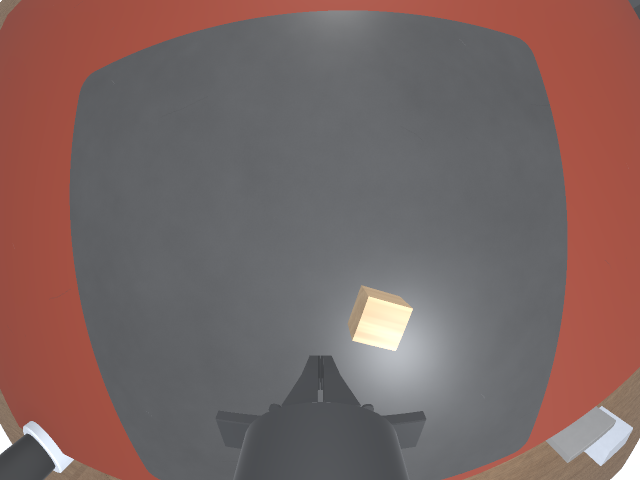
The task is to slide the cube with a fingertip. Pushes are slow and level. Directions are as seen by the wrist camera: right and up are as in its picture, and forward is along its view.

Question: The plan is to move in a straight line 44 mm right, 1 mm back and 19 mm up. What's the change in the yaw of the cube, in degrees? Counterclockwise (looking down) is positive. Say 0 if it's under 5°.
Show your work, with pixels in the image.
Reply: The push goes from (320, 360) to (397, 329).
In the image, it goes mostly right.
The center of mass is at (378, 317).
The push's line passes below the center of mass.
Pushing right, below the center of mass, turns it counterclockwise.
Answer: 26
